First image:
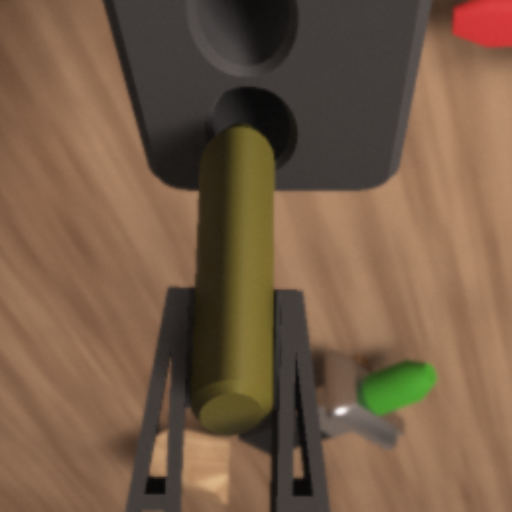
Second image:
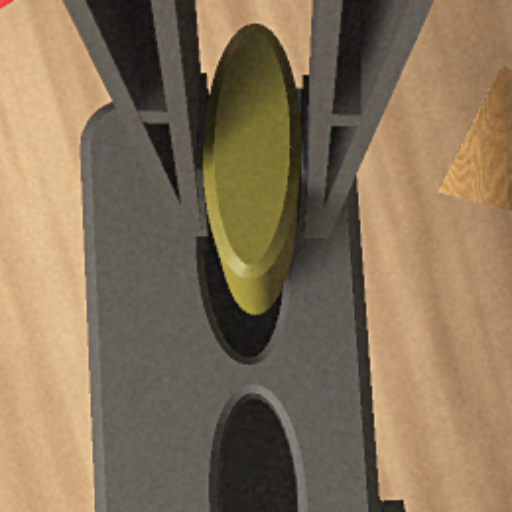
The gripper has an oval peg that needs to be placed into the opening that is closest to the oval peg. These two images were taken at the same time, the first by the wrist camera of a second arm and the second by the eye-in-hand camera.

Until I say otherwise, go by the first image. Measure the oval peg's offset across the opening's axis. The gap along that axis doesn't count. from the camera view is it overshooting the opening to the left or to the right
to the left
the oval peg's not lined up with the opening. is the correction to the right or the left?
to the right
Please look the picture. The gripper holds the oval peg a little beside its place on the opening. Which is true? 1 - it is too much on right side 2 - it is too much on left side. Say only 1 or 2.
2
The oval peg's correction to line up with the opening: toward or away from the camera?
Toward
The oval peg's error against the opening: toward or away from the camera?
Away
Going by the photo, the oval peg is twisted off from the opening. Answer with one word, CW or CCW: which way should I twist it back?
CCW
